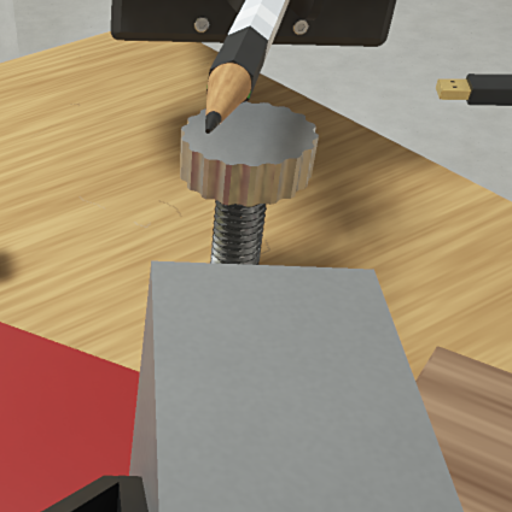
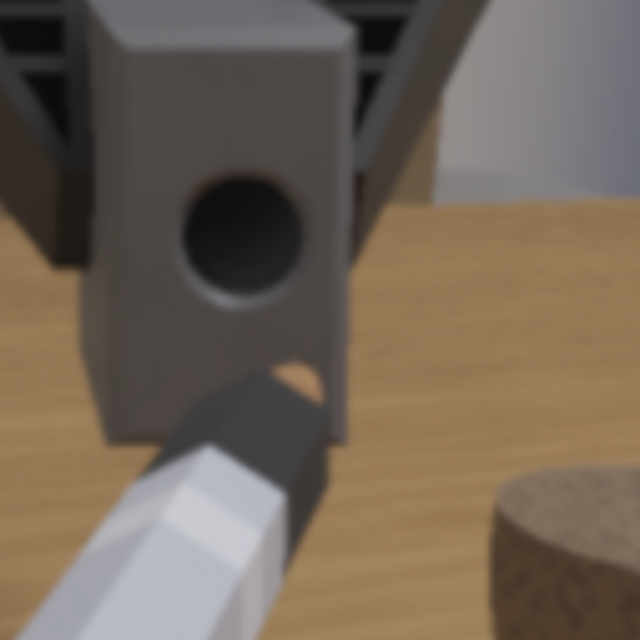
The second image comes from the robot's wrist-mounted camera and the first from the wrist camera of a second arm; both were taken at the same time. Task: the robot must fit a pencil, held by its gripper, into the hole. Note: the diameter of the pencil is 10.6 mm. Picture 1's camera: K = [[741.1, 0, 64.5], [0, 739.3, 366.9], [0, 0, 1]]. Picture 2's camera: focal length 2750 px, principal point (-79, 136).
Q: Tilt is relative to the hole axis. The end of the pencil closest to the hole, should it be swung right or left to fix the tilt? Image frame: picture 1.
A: It should be swung right.

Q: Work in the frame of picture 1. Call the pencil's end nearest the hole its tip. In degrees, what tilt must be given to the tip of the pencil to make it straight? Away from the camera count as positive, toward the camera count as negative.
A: +5.3°

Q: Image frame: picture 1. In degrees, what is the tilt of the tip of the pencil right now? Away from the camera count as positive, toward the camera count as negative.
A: -5.3°

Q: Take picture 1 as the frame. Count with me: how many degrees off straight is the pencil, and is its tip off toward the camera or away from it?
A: 5.3 degrees, toward the camera.

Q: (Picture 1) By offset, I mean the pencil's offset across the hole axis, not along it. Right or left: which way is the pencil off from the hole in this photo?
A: It's off to the right.

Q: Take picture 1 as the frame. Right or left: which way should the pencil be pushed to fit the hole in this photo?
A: It should be pushed to the left.
